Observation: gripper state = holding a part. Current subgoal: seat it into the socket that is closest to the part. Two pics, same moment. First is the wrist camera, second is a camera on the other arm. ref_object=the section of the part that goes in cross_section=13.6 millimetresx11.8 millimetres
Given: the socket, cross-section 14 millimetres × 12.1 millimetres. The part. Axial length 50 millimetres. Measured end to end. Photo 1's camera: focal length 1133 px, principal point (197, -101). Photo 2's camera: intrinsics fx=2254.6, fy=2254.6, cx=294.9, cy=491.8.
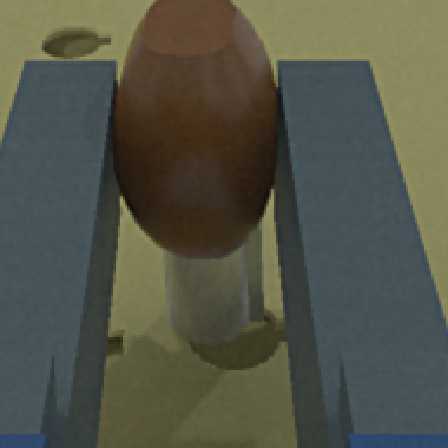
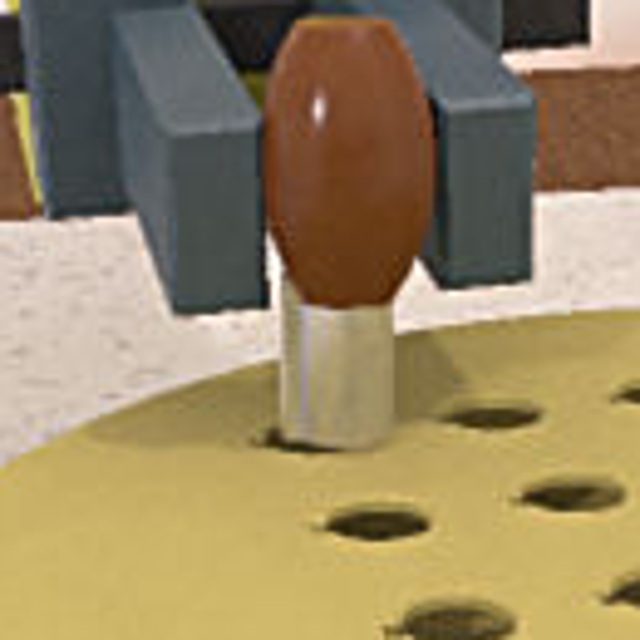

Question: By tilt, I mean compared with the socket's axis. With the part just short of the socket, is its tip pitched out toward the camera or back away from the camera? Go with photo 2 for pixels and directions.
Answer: Out toward the camera
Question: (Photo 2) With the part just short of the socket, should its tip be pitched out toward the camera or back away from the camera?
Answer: Back away from the camera
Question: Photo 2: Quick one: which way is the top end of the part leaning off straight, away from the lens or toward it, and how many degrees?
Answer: Away from the lens, 6°
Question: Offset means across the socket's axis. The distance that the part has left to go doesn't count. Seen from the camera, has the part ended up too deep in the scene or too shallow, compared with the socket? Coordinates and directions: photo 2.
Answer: Too shallow
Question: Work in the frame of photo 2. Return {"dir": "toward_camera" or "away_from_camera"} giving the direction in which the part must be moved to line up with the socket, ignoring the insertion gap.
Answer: {"dir": "away_from_camera"}
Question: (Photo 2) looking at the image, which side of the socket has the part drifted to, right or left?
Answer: right
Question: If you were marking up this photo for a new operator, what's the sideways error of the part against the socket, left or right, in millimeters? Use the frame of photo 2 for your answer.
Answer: Right, 3.9 mm
